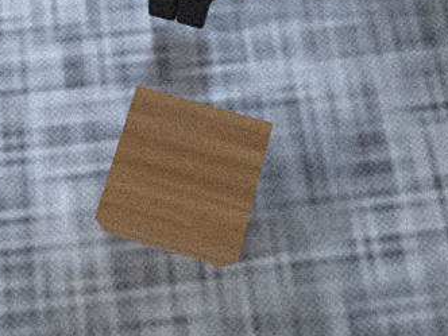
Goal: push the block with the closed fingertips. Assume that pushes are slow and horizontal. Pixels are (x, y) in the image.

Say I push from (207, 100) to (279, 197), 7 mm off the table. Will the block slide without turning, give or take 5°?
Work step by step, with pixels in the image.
In the image, it goes mostly down.
The center of mass is at (182, 183). Projected to the push's height, it's at (180, 190).
The push's line passes right of the center of mass.
Pushing down, right of the center of mass, turns it clockwise.
Answer: No
